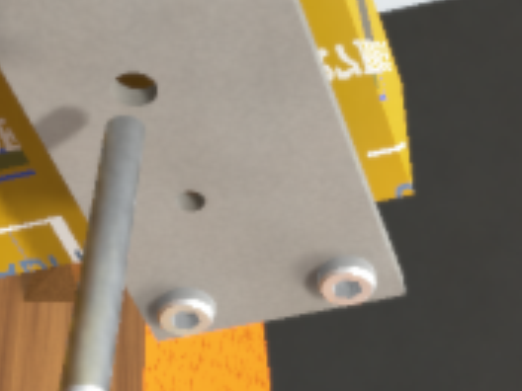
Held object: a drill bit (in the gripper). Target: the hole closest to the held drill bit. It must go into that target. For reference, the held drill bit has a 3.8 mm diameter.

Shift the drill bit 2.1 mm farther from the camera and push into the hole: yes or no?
Yes. It's already straight, so go ahead.
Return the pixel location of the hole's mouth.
(134, 89)
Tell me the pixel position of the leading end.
(126, 126)
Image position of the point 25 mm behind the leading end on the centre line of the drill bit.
(87, 369)
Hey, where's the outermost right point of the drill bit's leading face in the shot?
(146, 129)
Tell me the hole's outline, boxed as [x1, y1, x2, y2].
[110, 72, 157, 106]
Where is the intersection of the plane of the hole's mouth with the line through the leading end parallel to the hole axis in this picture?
(133, 74)
